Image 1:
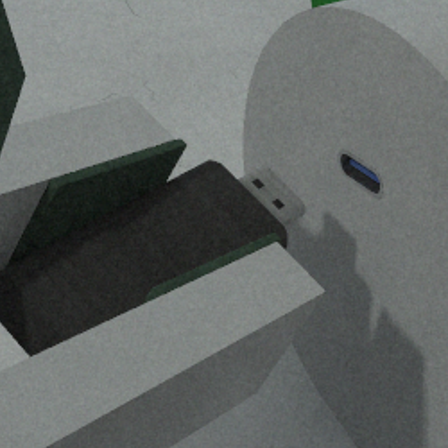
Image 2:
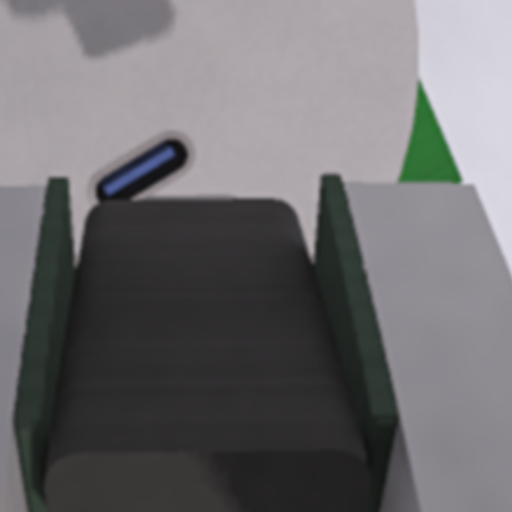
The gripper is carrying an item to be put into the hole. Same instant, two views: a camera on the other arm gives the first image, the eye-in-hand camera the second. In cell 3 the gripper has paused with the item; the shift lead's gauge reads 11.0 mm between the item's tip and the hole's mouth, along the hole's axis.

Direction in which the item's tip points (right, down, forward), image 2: [0.00, -0.50, 0.86]
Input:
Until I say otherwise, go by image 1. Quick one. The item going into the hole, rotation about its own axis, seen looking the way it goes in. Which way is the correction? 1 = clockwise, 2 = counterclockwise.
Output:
2
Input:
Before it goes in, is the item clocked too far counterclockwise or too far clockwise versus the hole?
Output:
clockwise
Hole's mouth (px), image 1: [360, 173]
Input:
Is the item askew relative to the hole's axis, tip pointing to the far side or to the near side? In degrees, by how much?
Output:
Far side, 13 degrees
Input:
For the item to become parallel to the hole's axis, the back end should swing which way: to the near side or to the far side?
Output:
Far side
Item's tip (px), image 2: [189, 209]
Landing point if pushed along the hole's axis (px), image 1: [356, 164]
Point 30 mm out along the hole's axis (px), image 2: [256, 281]
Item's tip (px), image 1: [283, 189]
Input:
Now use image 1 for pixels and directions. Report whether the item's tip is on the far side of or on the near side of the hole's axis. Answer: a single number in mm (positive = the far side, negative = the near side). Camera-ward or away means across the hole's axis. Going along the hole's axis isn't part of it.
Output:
0.1
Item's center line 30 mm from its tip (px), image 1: [91, 301]
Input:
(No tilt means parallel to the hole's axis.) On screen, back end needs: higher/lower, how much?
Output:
Higher, 9°
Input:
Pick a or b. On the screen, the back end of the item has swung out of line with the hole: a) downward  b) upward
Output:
a
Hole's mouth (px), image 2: [141, 173]
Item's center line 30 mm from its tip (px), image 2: [202, 429]
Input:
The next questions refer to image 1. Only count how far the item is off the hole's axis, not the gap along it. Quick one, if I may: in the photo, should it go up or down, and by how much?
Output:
Down, 1.2 mm
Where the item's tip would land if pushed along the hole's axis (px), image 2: [154, 177]
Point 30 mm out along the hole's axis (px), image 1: [146, 247]
